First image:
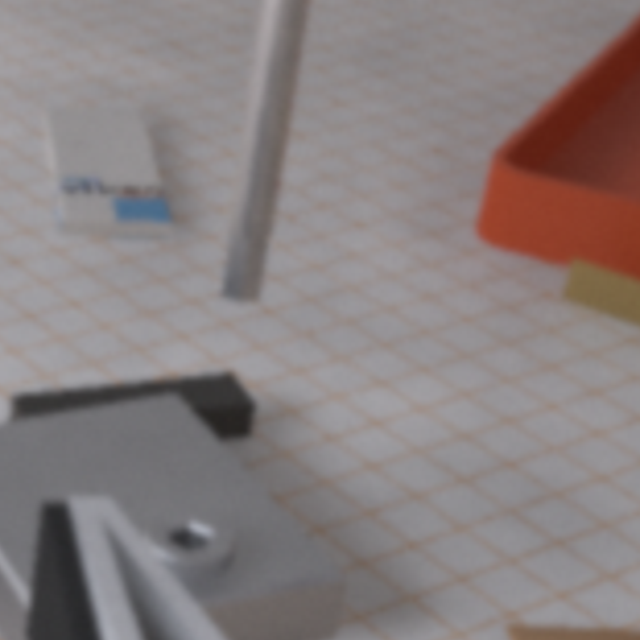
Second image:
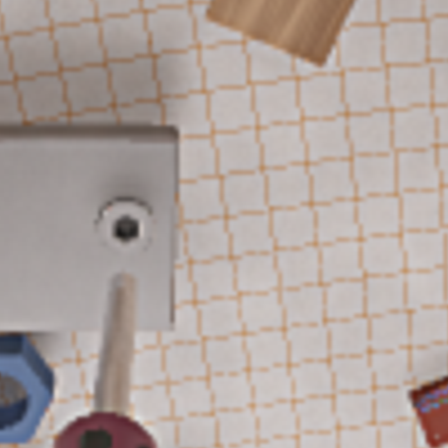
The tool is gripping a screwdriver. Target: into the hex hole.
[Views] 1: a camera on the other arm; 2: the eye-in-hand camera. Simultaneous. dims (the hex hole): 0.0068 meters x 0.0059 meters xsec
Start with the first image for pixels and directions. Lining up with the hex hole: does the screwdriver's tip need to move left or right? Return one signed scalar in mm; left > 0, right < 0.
+1.9
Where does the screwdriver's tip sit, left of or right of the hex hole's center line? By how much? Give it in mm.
Right, 1.9 mm
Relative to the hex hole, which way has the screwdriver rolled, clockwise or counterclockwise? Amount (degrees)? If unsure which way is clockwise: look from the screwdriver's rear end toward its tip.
Unclear from this view: probably between 14° clockwise and 26° counterclockwise. I'd look again from closer, or from another side.
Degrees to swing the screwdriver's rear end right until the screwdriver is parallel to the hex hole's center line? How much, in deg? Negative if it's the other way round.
0
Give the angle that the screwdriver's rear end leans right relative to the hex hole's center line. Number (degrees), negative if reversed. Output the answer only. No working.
0
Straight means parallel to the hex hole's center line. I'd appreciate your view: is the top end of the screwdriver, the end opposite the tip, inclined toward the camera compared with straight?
No
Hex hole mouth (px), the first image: (189,536)
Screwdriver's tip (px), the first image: (240,295)
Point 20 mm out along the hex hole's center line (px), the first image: (206,429)
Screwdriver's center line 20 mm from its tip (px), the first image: (259,165)
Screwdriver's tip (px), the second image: (123,284)
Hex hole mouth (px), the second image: (126,229)
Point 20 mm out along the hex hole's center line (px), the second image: (127,259)
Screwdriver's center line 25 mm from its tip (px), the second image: (118,332)
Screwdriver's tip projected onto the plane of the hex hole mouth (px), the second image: (122,217)
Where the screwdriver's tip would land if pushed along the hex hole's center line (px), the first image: (203,529)
